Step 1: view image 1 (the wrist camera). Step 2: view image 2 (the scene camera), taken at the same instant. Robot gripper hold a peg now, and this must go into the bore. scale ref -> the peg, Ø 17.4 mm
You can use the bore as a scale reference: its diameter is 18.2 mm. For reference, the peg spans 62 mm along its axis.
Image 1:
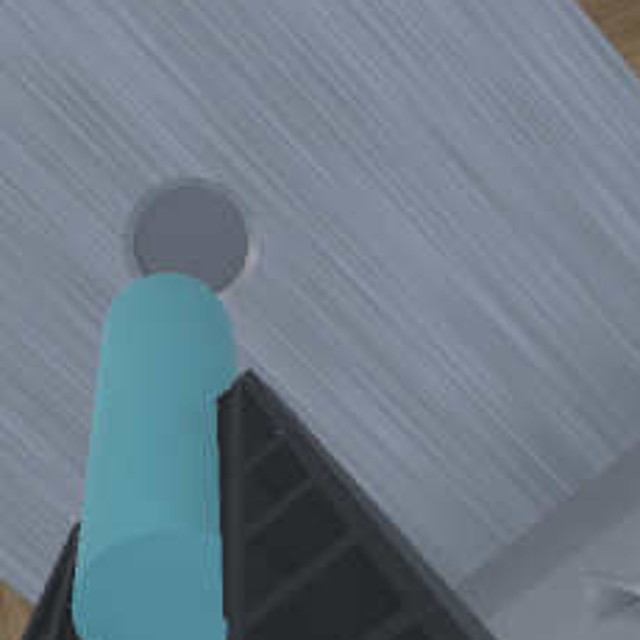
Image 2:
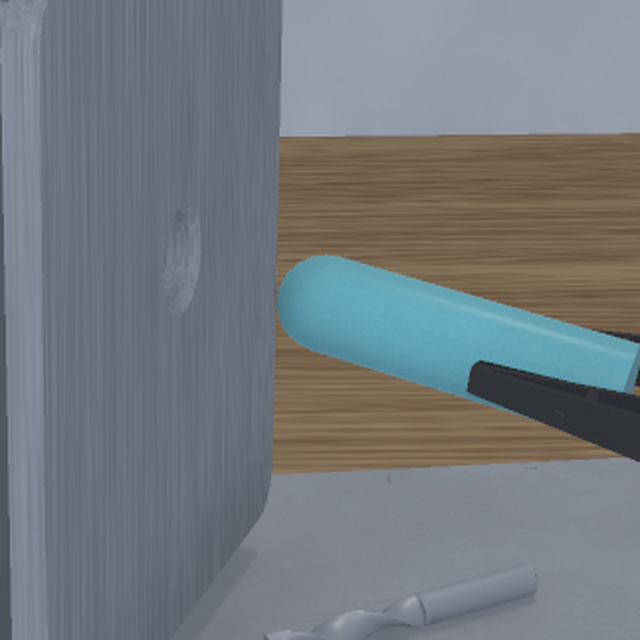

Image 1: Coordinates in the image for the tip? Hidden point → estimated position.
(167, 311)

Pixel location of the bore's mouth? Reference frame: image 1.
(190, 245)

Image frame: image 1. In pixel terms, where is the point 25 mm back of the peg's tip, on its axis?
(168, 399)

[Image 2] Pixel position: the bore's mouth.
(182, 259)

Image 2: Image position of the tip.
(281, 290)

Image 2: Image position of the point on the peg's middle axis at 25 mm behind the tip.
(414, 330)

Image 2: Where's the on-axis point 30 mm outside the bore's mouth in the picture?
(341, 276)

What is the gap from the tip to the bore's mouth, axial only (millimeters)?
20

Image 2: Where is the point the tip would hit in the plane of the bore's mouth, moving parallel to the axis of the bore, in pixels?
(173, 278)

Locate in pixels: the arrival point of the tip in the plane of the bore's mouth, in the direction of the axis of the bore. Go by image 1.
(176, 278)

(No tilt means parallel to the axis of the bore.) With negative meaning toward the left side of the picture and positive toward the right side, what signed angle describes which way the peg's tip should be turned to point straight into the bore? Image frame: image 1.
+4°

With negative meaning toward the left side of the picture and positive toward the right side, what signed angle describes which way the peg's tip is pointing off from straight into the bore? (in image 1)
-4°

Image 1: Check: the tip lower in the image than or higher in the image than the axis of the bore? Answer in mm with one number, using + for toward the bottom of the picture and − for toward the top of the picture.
+5

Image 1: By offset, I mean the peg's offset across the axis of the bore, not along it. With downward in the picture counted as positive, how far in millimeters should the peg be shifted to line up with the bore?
-5 mm

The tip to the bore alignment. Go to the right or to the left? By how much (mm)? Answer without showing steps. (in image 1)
2 mm right

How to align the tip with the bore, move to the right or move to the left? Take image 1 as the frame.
Right

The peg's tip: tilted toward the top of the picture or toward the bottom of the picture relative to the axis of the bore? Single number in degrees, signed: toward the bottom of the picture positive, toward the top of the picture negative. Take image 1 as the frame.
-9

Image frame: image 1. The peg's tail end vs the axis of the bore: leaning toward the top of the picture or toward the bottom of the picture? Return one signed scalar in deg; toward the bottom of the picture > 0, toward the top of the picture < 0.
+9

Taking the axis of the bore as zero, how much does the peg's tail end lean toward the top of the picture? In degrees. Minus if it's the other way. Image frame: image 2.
-10
